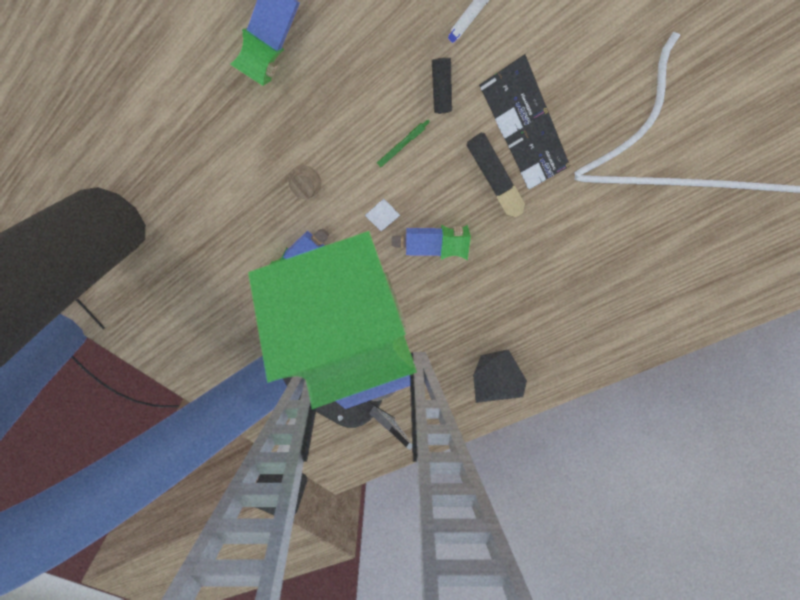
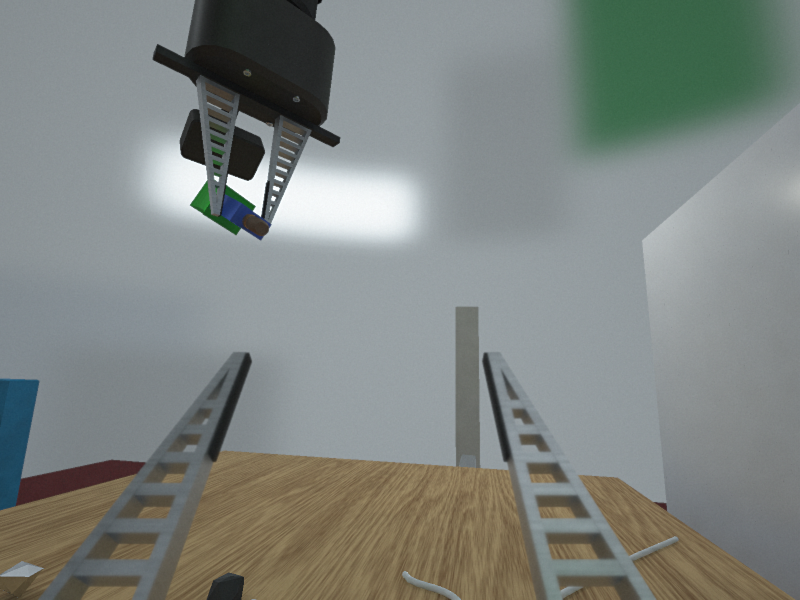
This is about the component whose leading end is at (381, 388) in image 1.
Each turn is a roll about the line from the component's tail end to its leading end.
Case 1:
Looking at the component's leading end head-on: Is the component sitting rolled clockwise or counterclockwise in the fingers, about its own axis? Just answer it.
clockwise
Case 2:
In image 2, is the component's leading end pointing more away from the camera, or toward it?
toward
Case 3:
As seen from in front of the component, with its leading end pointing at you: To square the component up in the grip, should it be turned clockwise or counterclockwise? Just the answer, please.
counterclockwise
